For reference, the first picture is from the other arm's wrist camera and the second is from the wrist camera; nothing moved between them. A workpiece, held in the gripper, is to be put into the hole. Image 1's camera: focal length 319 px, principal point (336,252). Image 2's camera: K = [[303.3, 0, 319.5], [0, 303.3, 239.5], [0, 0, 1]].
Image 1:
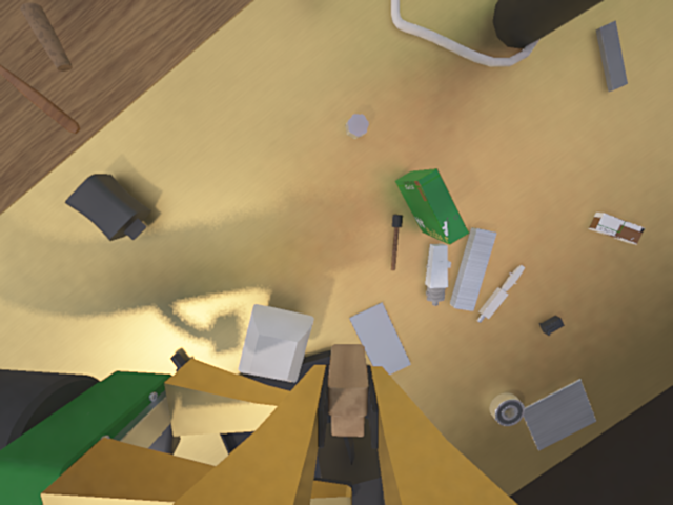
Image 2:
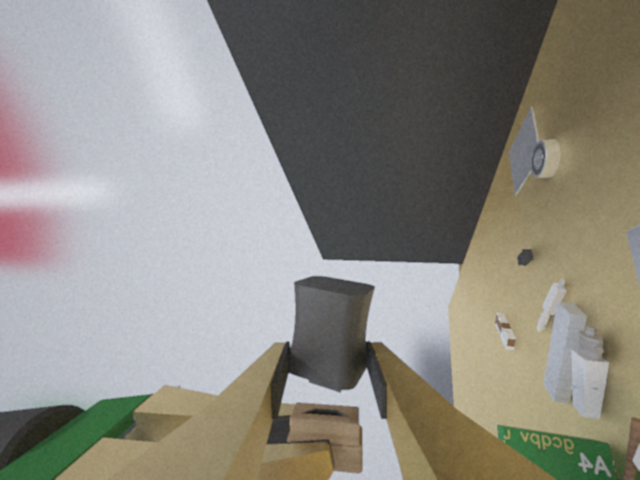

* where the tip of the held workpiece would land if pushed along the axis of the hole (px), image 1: (348,409)
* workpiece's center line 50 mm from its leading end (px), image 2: (335,287)
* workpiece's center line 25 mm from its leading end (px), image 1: (350,471)
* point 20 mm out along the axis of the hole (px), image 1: (347,445)
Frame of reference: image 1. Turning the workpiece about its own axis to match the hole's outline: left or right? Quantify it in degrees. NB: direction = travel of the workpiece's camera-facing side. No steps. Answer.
left, 15°
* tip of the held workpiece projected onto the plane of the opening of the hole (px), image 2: (325,411)
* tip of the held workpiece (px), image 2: (325,386)
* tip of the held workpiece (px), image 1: (348,432)
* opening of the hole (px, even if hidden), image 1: (348,409)
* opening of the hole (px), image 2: (325,412)
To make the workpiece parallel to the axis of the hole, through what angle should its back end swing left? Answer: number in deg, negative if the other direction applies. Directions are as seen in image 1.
2
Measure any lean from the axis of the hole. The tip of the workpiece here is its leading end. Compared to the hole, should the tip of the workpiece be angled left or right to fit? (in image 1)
Right.
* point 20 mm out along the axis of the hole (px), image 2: (324,373)
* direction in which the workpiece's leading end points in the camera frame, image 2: [-0.10, 0.99, 0.07]
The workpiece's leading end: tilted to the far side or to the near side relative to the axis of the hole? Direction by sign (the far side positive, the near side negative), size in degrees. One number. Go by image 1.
-6
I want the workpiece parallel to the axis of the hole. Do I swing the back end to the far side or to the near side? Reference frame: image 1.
near side
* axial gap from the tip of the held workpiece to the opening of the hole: 12.9 mm
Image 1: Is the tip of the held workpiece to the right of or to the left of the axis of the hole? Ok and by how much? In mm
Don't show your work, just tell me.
right, 0.4 mm
